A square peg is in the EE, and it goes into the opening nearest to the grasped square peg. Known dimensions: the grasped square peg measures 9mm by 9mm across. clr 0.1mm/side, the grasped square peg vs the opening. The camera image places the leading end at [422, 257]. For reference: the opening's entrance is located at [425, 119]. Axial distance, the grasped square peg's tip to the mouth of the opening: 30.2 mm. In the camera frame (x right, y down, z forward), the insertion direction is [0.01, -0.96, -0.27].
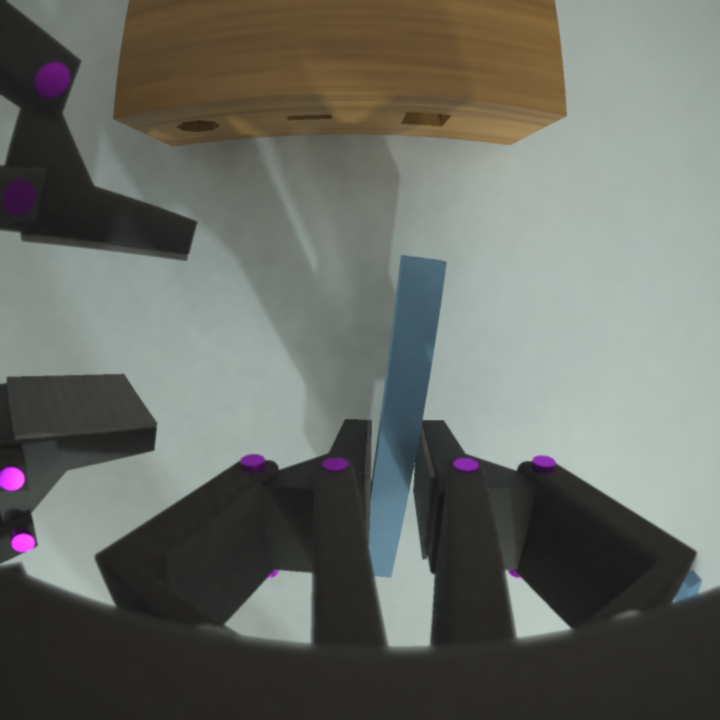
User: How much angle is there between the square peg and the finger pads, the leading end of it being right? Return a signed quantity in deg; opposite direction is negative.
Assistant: +6.1
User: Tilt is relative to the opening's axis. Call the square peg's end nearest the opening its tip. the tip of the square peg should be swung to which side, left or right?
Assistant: left
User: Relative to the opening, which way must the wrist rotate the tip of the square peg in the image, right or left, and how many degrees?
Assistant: Left, 5.8 degrees
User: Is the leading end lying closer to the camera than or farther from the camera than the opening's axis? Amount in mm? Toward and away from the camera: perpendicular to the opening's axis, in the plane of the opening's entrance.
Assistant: 1.4 mm farther
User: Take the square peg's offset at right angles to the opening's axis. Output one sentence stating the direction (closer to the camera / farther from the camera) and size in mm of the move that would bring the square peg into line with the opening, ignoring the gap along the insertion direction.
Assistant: Move it 1.4 mm closer to the camera.
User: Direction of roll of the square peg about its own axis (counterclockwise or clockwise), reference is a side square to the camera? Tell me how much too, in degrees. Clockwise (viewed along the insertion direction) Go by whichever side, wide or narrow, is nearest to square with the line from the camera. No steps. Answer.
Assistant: 6.5° clockwise
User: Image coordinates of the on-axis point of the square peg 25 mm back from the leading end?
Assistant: [407, 369]
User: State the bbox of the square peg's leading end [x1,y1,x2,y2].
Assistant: [400, 254, 447, 261]
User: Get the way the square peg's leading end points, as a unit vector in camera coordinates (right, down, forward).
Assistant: [0.11, -0.96, -0.26]
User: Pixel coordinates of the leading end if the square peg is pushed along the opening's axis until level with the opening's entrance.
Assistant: [423, 121]
